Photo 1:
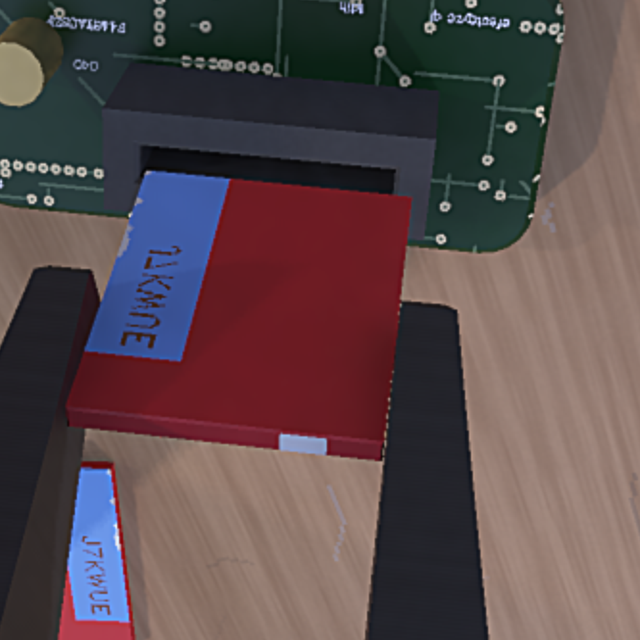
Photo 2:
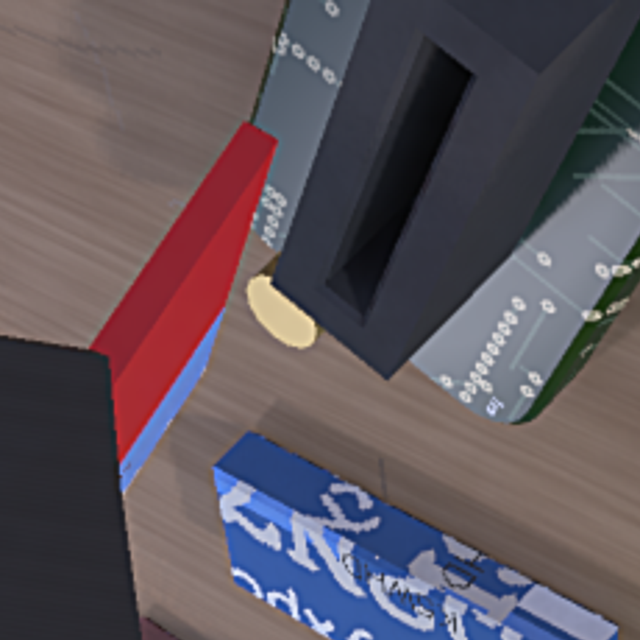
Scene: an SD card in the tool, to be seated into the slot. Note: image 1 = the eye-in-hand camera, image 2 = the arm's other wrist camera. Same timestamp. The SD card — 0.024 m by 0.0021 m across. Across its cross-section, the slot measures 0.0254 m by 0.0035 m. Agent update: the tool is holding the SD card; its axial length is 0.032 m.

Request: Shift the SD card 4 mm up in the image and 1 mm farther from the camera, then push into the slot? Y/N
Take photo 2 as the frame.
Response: No. That move goes the wrong way. Swing the SD card's back end 11° up in the image and 3° farther from the camera, pivoting on its leading end. Move the SD card 4 mm down in the image and 1 mm farther from the camera. Then slide it straight in.
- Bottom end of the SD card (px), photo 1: [278, 192]
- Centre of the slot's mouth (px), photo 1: [265, 175]
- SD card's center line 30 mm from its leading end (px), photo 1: [227, 417]
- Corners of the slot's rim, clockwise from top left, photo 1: [138, 146], [395, 170], [392, 204], [138, 179]
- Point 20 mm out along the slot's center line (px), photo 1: [237, 263]
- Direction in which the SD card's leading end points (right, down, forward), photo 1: [0.13, -0.71, 0.69]
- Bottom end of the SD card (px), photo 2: [224, 254]
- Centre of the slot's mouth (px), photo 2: [387, 192]
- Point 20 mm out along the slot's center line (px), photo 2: [172, 402]
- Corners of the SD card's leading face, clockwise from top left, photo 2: [245, 118], [280, 137], [206, 367], [177, 351]
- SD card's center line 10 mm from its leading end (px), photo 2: [138, 382]
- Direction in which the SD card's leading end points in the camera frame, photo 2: [0.51, -0.80, 0.33]
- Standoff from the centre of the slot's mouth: 12 mm
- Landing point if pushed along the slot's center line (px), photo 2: [352, 132]
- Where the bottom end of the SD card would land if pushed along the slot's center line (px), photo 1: [292, 143]
